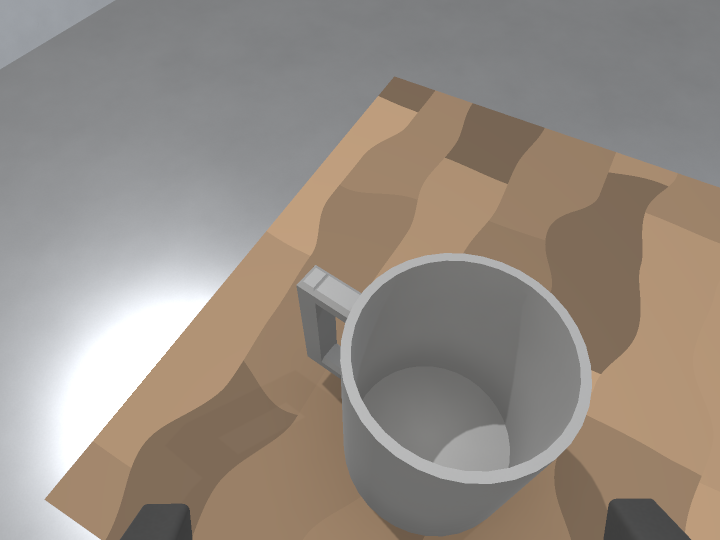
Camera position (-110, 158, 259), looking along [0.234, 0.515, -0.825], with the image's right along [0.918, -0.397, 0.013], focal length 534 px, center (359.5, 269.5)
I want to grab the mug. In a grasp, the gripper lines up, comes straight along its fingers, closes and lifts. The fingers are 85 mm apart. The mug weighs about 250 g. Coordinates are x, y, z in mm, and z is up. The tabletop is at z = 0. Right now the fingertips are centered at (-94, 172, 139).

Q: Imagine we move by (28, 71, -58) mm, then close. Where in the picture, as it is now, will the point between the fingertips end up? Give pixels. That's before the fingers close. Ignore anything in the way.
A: (373, 327)

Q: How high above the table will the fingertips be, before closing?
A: 81 mm

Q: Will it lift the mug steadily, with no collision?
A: Yes

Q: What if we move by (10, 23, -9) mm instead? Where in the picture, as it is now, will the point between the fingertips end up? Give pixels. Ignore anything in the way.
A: (391, 419)

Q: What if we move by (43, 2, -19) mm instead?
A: (542, 457)

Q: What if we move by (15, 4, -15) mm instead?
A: (446, 492)

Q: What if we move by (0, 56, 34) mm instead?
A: (293, 222)

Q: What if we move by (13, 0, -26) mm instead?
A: (439, 520)

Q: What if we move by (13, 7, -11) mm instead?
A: (433, 476)
